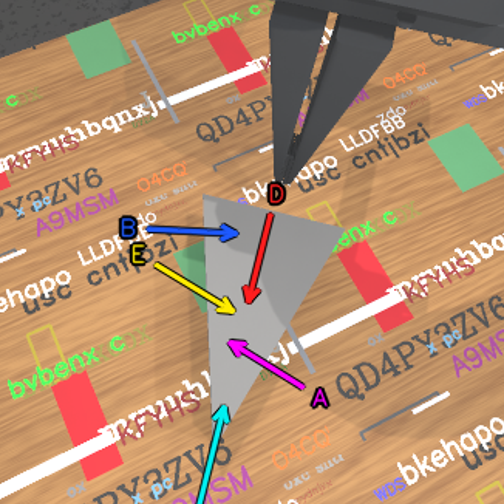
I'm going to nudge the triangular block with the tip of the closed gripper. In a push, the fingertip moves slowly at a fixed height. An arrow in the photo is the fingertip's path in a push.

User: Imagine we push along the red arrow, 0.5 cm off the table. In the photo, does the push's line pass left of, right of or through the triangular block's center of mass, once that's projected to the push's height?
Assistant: Through it

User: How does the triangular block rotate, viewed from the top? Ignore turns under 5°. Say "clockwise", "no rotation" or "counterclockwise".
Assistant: no rotation
